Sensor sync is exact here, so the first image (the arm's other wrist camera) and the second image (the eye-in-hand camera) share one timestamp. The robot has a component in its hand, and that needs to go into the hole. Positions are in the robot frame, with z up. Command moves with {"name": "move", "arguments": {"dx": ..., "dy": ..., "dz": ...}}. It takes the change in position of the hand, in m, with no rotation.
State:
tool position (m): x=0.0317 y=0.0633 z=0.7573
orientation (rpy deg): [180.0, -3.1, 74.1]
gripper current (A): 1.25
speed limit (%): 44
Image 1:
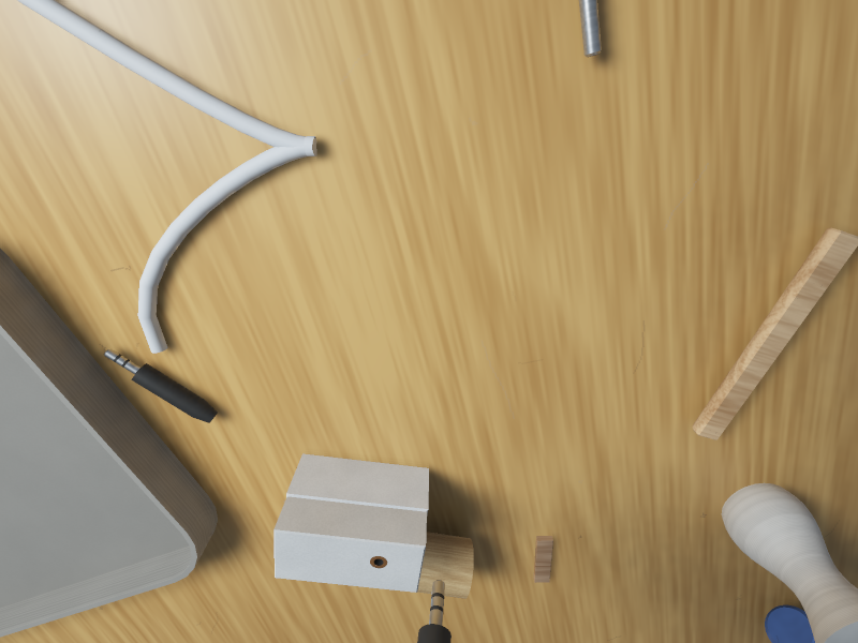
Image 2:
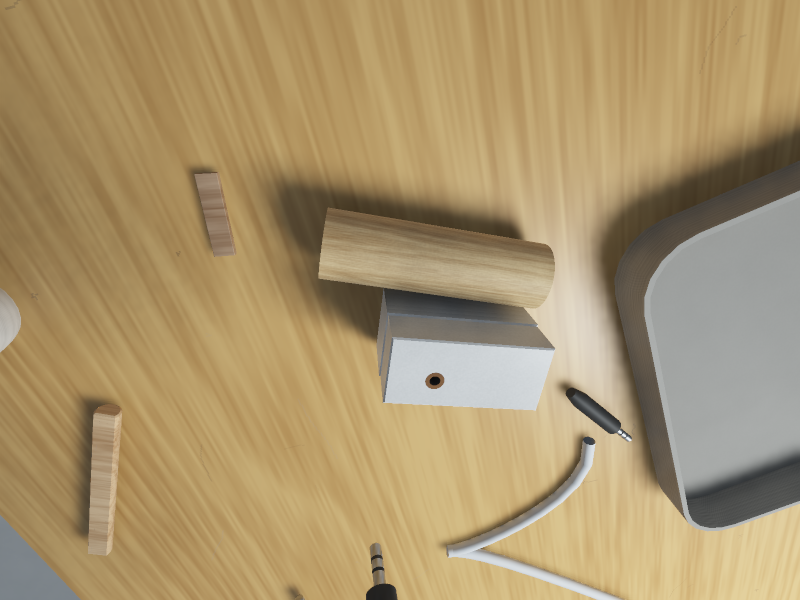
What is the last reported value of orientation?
[180.0, -3.1, 74.1]
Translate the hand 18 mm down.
{"name": "move", "arguments": {"dx": 0.0000, "dy": 0.0000, "dz": -0.0180}}
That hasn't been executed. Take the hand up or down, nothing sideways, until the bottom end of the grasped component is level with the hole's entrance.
{"name": "move", "arguments": {"dx": 0.0000, "dy": 0.0000, "dz": -0.0329}}
